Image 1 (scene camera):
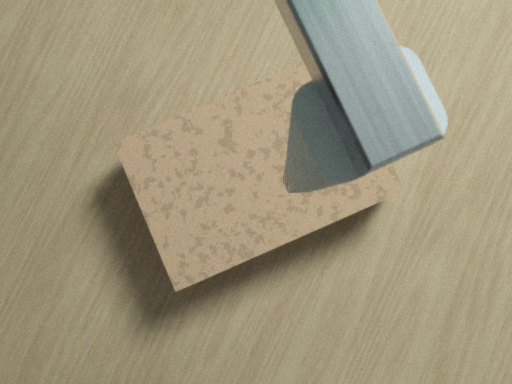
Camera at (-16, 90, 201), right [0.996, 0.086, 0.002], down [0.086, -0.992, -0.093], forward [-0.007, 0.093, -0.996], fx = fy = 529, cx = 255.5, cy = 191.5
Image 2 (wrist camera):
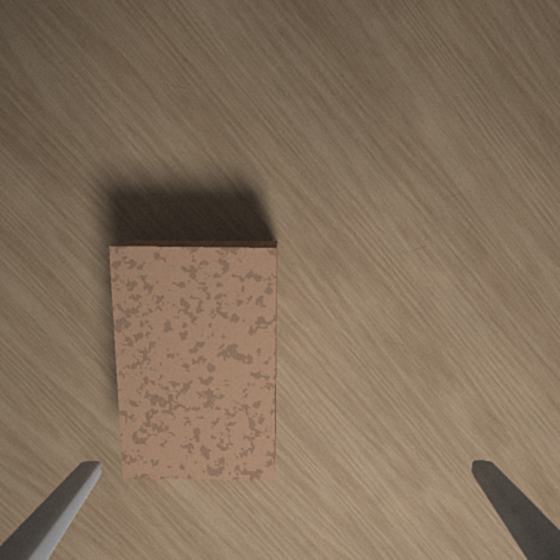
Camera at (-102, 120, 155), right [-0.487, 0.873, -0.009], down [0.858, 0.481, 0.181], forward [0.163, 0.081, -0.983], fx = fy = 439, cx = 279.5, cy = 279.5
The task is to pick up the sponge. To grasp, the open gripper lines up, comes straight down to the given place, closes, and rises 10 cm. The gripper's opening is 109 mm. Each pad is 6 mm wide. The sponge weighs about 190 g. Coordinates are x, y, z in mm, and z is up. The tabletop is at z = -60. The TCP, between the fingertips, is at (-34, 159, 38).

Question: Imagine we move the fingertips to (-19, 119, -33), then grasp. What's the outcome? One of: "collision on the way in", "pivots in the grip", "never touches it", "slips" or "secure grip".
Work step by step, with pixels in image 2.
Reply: Open fingertips: (71, 360) and (312, 359)
Their height above the table: 27 mm
Way in: clear.
The fingers overlap it by 3 mm from their tips.
Width at the pads: 70 mm
Once gripped, the pads press on it head-on.
Weight: about 190 g
Center of mass: (202, 357), 3 mm horizontally from the middle of where it's gripped
The pads can hold that.
Answer: secure grip
